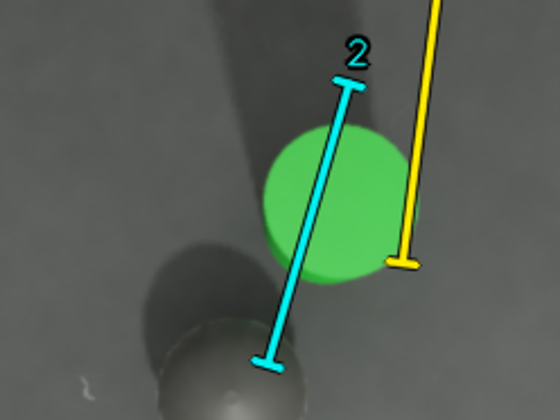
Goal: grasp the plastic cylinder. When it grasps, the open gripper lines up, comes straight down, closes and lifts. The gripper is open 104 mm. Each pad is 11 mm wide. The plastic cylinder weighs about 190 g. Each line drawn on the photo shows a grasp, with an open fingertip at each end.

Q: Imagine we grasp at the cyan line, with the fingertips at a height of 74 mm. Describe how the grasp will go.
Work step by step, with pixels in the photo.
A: Open fingertips: (267, 364) and (349, 83)
Way in: clear.
The fingers overlap it by 31 mm from their tips.
Width at the pads: 50 mm
Once gripped, the pads press on it about 10° from head-on.
Weight: about 190 g
Center of mass: (332, 212), 8 mm horizontally from the middle of where it's gripped
The pads can hold that.
Answer: It's held firmly, and lifts cleanly.
